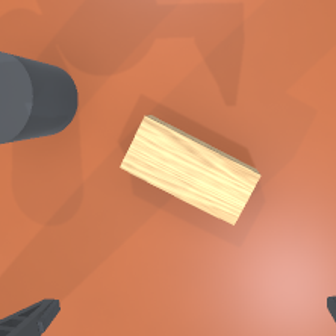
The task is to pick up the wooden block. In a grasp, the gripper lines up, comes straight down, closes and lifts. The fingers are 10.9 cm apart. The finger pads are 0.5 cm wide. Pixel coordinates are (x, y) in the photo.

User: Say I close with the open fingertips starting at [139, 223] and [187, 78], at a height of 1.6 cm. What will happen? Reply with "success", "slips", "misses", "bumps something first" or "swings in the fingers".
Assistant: success
